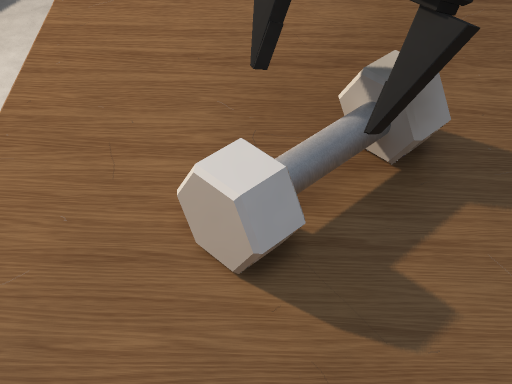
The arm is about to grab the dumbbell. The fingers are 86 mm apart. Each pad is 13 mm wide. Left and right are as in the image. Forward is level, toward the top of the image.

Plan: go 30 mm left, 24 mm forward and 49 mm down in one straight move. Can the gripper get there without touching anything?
No
